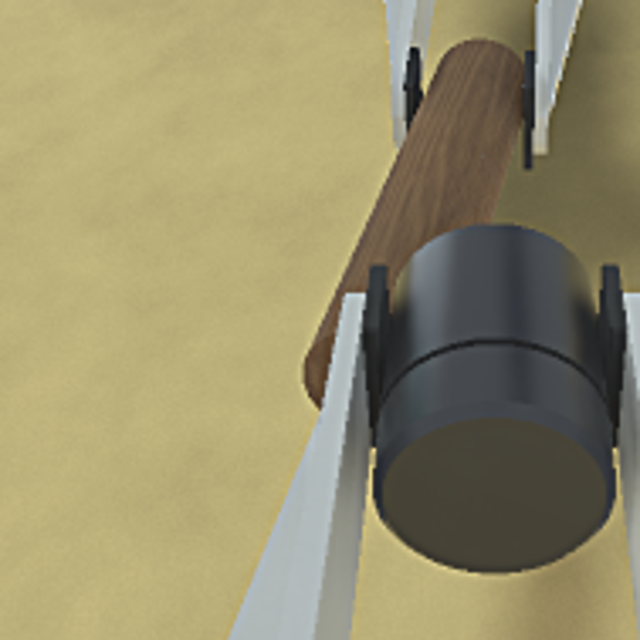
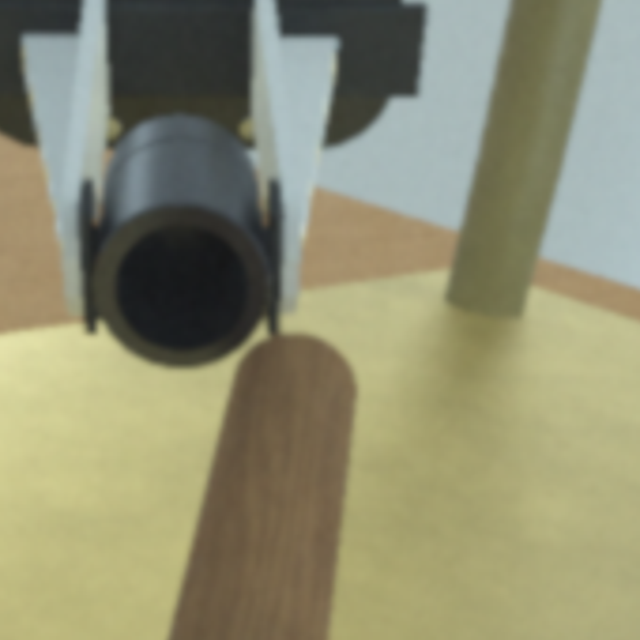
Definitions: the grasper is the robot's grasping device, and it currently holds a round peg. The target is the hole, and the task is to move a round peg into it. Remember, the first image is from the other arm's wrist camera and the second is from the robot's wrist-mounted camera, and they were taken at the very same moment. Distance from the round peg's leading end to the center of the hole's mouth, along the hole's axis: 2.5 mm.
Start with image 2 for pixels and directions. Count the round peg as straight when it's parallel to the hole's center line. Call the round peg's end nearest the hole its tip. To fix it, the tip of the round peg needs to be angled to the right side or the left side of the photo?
It needs to be angled to the left side.
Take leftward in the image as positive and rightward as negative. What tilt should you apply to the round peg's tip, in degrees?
9°
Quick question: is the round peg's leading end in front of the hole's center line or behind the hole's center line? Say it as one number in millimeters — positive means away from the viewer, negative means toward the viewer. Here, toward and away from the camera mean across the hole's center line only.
18.7
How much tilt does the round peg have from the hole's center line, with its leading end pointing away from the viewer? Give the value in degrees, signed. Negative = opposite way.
1
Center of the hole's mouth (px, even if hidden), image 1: x=494, y=307
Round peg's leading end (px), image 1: x=370, y=385
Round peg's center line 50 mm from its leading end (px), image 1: x=433, y=214
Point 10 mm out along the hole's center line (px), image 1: x=494, y=267
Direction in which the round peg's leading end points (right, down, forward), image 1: [-0.16, 0.61, -0.78]
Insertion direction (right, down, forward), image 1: [0.00, 0.62, -0.79]
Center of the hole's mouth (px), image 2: x=181, y=290
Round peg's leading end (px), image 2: x=294, y=390
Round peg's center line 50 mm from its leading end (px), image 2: x=262, y=565
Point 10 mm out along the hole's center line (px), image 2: x=182, y=319
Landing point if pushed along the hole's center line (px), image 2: x=293, y=382
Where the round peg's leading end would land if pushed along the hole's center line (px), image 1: x=368, y=395
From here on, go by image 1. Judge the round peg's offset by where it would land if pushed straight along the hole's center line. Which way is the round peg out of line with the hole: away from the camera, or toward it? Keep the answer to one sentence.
It is out of line away from the camera.
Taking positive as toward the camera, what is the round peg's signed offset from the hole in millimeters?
-18.6 mm
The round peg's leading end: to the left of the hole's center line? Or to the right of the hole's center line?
Left
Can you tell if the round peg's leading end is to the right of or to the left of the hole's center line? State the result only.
Left
